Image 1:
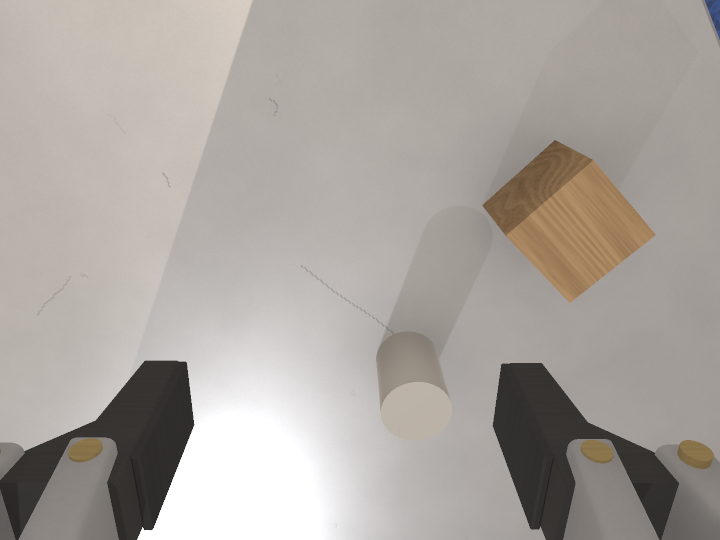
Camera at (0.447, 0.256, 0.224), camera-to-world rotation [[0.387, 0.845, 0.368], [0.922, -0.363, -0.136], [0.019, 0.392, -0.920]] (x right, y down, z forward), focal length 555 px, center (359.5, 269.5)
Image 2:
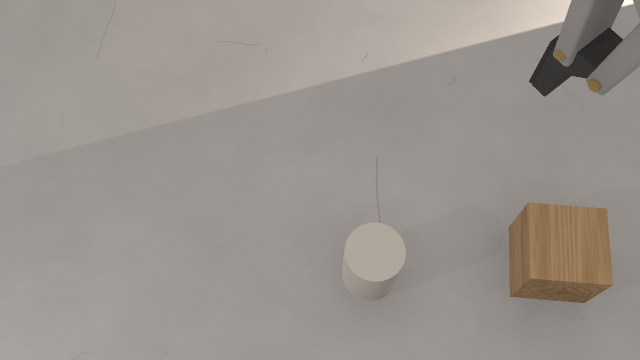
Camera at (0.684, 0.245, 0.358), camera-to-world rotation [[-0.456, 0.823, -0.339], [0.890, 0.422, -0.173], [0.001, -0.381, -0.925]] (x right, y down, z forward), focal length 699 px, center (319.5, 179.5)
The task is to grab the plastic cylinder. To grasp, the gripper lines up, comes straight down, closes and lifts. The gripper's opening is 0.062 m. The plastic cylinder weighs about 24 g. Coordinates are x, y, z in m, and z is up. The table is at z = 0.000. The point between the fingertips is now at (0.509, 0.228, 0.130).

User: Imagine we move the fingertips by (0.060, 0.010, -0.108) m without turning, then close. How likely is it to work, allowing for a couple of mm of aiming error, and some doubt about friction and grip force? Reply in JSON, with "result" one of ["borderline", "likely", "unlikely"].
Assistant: {"result": "unlikely"}

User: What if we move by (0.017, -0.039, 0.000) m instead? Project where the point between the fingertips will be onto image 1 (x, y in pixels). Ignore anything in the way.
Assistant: (215, 510)

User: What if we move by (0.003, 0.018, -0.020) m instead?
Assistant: (423, 328)

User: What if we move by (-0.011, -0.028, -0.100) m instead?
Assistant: (264, 235)

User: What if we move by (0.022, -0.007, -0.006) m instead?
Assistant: (355, 460)
